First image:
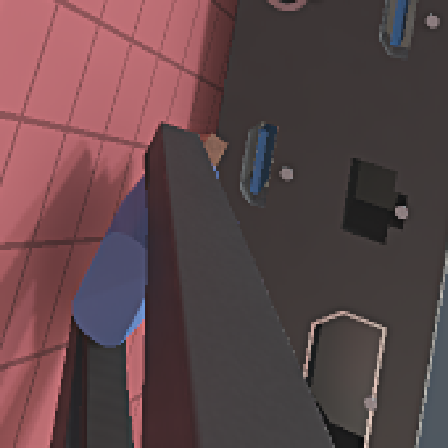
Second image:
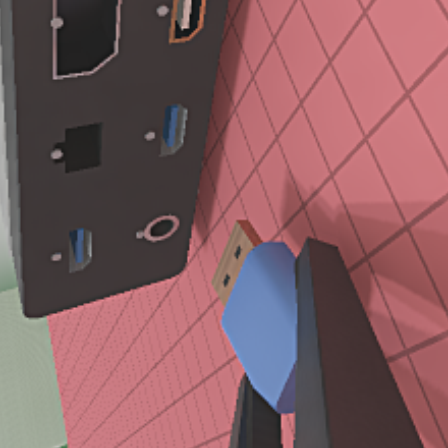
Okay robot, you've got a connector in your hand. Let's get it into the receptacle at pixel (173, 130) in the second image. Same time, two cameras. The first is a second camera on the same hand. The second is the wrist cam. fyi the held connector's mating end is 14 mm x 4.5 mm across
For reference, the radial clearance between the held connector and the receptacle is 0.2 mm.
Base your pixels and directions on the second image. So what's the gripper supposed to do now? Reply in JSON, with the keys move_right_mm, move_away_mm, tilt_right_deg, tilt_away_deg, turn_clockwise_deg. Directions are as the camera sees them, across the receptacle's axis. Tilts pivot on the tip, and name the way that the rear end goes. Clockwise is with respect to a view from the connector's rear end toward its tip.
{"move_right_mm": -0.3, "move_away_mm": -7.3, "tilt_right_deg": -5, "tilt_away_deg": 10, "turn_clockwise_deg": -19}

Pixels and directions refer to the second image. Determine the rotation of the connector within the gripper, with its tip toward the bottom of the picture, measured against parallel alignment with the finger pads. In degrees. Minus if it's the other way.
3
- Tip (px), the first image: [196, 170]
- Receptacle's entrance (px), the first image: [257, 163]
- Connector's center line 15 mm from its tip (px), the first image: [156, 227]
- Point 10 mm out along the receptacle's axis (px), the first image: [241, 182]
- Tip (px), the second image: [233, 250]
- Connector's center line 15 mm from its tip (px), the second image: [269, 309]
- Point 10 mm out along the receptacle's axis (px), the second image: [189, 163]
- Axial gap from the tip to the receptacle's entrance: 27.3 mm
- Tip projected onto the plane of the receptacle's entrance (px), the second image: [184, 149]
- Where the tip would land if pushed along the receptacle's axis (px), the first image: [246, 120]

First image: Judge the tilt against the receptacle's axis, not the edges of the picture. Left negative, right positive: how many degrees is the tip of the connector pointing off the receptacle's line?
2°
